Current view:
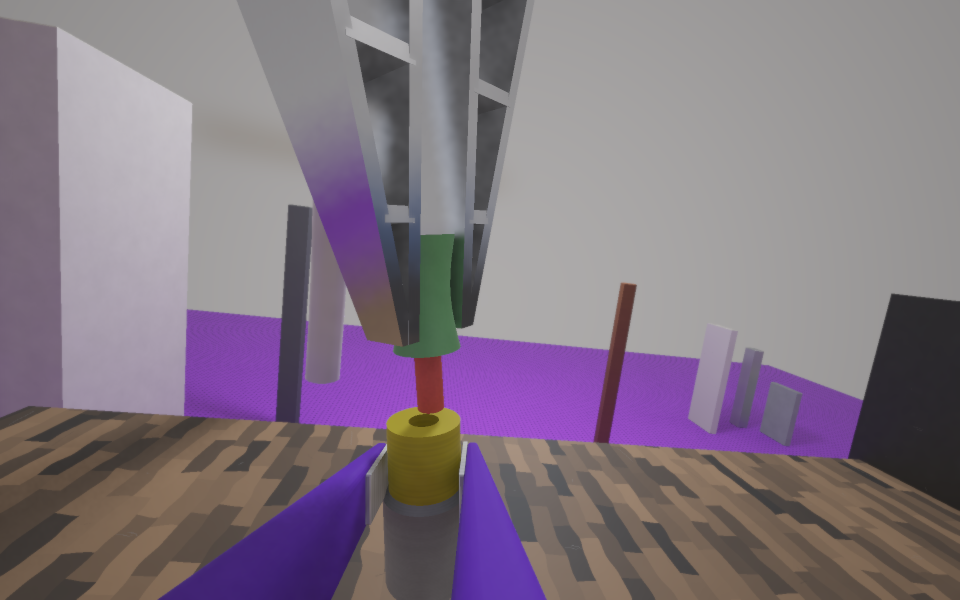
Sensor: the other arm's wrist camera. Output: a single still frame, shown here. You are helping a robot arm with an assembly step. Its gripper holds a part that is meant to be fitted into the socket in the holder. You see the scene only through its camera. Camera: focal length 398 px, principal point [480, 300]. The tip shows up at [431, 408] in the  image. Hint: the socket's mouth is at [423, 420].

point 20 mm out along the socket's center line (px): [422, 340]
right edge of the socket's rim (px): [439, 419]
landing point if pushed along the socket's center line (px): [431, 416]
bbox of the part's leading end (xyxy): [417, 403, 444, 414]
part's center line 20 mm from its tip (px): [426, 329]
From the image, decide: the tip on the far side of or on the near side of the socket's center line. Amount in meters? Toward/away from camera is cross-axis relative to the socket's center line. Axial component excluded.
0.0018 m to the far side
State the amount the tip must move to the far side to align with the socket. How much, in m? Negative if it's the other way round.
-0.0018
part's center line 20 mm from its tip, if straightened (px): [429, 329]
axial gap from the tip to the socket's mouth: 0.0022 m
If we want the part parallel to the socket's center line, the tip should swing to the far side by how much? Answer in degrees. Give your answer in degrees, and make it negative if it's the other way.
-1
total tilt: 2°
